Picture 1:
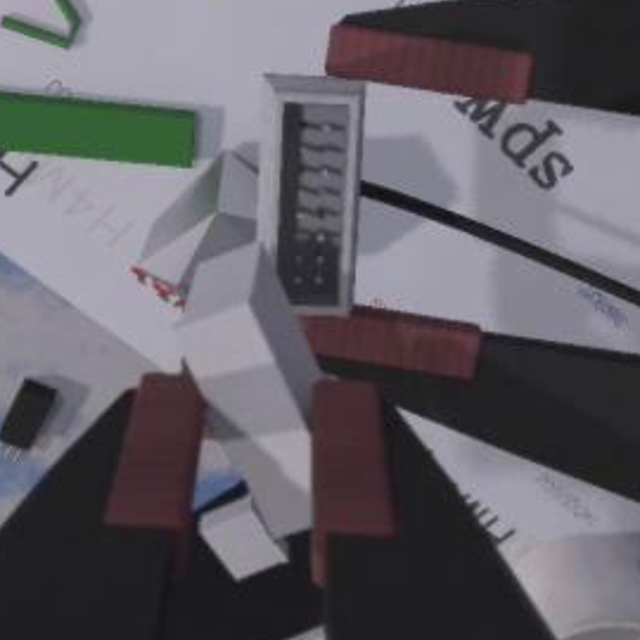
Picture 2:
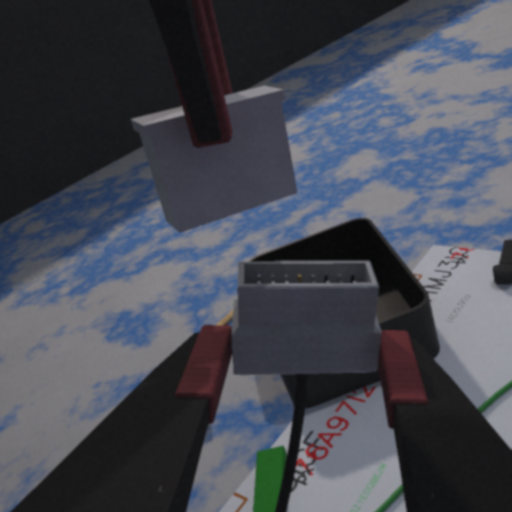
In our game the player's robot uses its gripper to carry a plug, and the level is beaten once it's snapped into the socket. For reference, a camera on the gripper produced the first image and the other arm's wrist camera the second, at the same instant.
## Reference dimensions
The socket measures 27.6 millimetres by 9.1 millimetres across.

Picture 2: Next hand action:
Tilt the plug's back end 11 degrees to the right and 3 degrees toward the viewer, pivoting on its leading end. Turn it 25 degrees clockwise, as seen from its back end. Shift the plug 15.9 mm to the right and 4.4 mm toward the viewer. Then slide it straight in.
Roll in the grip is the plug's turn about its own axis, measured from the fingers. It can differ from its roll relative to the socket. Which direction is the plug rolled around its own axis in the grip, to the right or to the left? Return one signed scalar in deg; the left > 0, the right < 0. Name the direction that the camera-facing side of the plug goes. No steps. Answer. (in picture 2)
-25
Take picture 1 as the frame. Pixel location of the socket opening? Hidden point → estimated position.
[312, 206]
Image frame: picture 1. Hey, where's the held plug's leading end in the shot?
[272, 343]
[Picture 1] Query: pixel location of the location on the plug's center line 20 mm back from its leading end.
[262, 419]
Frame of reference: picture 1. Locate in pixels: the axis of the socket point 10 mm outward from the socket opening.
[315, 217]
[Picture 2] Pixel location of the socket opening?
[307, 273]
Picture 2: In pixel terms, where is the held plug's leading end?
[233, 207]
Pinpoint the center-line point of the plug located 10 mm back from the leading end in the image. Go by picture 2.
[222, 161]
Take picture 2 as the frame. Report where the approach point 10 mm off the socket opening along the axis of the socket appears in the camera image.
[308, 231]
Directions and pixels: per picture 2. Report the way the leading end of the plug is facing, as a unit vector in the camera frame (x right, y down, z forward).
[0.14, 0.85, 0.50]
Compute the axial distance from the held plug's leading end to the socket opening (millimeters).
13.2 mm
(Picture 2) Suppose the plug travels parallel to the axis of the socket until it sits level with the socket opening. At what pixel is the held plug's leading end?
[235, 262]
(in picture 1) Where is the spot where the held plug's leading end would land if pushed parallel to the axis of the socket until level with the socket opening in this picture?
[271, 319]
